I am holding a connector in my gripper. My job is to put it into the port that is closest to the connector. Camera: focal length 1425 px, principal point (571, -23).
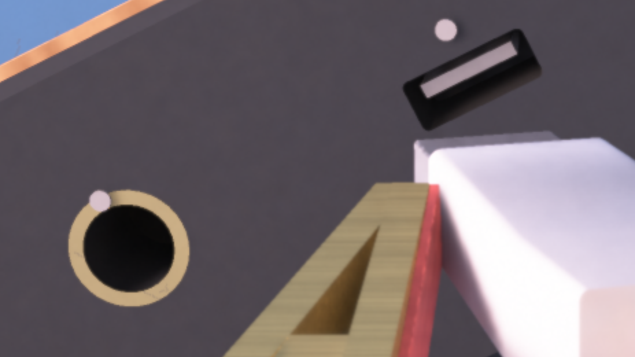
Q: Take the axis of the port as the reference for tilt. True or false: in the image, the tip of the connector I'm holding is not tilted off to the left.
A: False
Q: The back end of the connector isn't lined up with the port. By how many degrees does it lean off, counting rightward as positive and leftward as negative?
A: +17°
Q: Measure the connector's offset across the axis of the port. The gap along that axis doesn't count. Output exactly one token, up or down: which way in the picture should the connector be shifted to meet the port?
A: up
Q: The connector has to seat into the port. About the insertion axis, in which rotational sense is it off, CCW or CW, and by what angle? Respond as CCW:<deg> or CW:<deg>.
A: CW:27
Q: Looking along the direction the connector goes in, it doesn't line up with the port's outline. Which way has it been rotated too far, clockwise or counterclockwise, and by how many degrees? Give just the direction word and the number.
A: clockwise 27
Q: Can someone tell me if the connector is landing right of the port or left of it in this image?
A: It's landing right of it.
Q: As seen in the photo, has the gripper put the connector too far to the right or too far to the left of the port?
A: It has put it too far to the right.
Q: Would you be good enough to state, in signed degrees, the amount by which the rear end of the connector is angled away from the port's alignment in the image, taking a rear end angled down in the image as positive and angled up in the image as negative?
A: -3°
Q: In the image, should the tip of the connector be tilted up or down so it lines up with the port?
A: up
